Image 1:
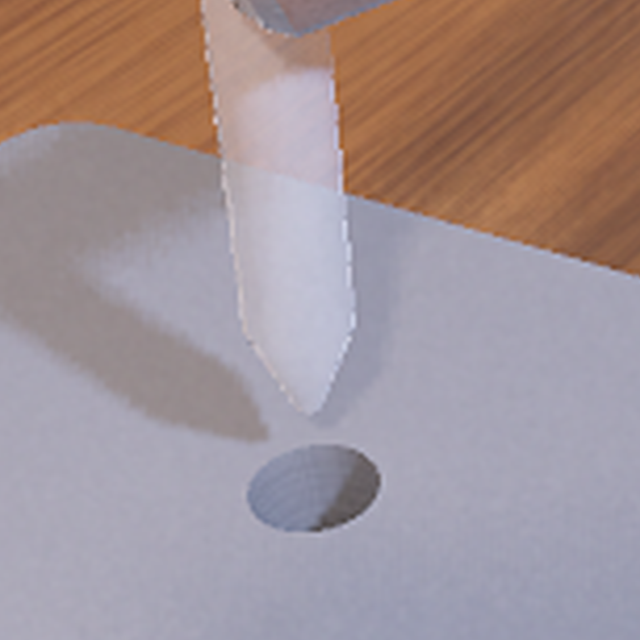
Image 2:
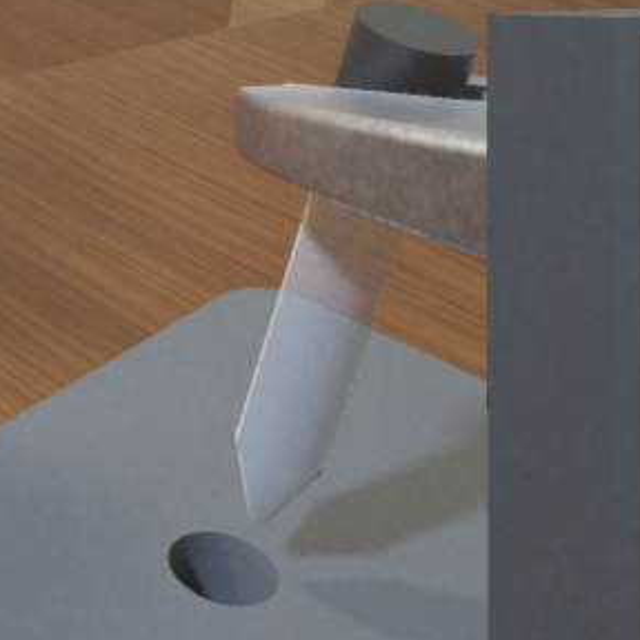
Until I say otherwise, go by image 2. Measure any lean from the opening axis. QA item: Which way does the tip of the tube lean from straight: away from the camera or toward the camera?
The tip leans 4° away from the camera.
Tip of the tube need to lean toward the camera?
Yes
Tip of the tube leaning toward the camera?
No
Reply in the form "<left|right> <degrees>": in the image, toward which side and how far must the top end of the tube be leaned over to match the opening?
left 4
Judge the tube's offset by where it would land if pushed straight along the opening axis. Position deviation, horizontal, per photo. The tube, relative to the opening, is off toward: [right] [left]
Right
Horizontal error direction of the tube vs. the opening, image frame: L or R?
R
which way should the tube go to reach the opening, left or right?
left
